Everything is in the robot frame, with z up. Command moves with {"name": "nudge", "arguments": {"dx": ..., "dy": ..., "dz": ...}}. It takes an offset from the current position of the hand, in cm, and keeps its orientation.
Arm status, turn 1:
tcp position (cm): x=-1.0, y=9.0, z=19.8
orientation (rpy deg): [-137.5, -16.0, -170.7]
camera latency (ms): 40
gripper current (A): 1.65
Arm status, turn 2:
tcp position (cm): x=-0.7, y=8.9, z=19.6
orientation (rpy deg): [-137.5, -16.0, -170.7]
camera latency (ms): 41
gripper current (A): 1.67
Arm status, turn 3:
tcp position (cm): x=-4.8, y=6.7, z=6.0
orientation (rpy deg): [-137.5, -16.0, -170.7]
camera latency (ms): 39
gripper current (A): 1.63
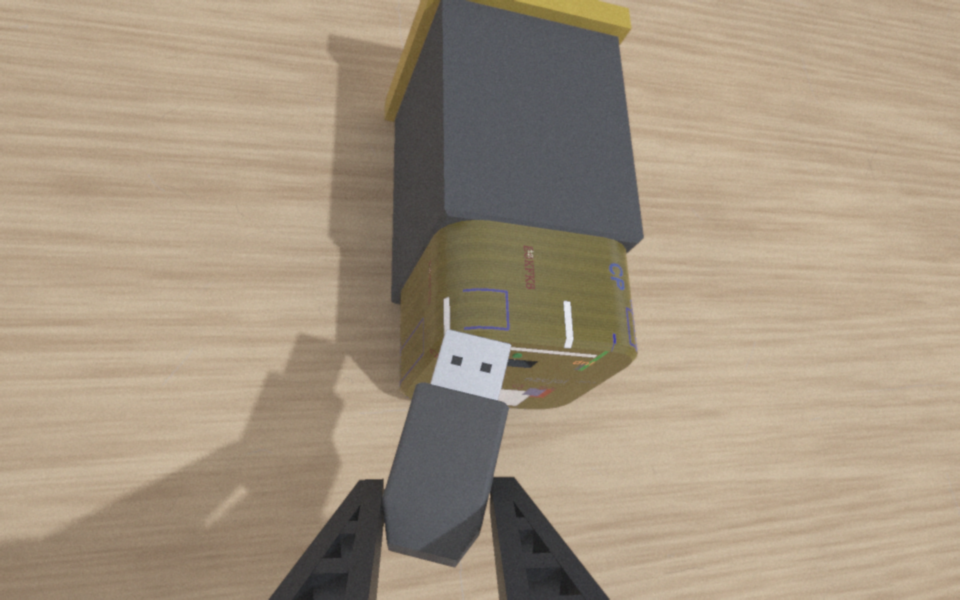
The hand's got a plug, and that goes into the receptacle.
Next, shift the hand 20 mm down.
{"name": "nudge", "arguments": {"dx": 0.0, "dy": 0.0, "dz": -2.0}}
